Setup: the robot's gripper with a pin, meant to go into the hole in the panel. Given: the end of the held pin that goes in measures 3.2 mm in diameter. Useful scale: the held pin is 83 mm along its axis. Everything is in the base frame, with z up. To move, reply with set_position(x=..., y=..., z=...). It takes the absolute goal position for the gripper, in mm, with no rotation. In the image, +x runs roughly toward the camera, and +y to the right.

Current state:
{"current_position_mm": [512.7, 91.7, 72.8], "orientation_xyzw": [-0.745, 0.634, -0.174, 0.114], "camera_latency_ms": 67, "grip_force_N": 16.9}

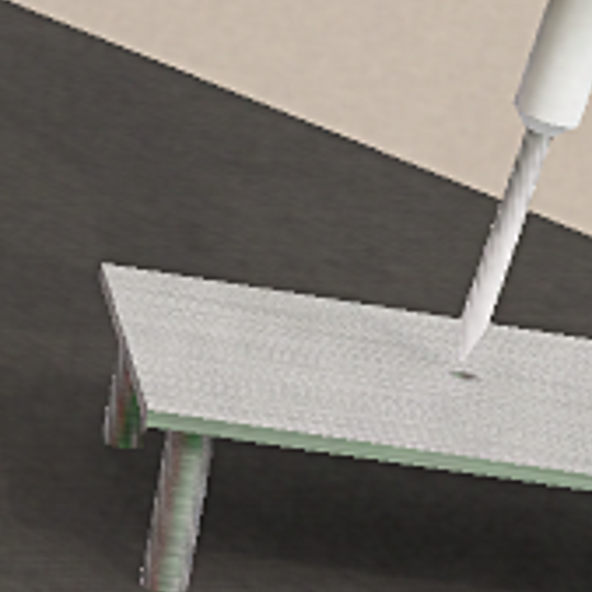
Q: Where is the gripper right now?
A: [512.7, 91.7, 72.8]
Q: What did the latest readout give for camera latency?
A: 67 ms
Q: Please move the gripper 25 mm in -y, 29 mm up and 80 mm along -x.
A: set_position(x=432.7, y=66.7, z=101.8)
